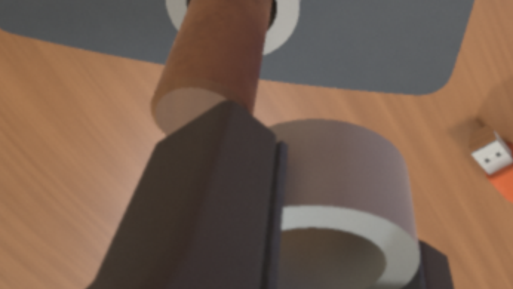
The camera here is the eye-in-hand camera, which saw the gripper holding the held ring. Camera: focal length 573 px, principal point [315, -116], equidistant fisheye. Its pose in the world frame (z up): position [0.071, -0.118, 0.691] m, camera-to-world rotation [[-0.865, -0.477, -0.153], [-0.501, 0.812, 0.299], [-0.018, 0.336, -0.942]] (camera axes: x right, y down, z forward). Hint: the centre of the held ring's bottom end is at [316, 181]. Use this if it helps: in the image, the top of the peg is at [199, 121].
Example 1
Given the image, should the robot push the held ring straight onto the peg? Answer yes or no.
No. Shift the held ring 0.018 m left and 0.004 m toward the camera. Then slide it straight on.

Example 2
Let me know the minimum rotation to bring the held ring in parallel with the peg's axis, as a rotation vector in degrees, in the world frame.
[0, 0, 0]

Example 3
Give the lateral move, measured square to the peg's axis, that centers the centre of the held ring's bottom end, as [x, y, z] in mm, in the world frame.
[18.8, 2.6, 0.0]

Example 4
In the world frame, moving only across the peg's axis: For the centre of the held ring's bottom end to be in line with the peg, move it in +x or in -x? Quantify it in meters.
+x, 0.019 m

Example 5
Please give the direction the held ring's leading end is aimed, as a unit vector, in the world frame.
[0.00, 0.00, -1.00]

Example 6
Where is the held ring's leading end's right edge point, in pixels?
[405, 188]

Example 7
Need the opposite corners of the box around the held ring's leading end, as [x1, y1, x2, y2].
[226, 117, 407, 231]

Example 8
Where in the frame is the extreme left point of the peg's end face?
[155, 113]

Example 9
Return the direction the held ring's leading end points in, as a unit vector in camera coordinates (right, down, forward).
[0.02, -0.34, 0.94]

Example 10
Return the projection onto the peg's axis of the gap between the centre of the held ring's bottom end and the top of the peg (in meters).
0.005 m

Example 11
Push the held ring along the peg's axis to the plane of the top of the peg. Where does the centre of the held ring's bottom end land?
[317, 158]

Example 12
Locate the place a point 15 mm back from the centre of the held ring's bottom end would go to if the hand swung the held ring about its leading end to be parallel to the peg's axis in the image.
[314, 263]
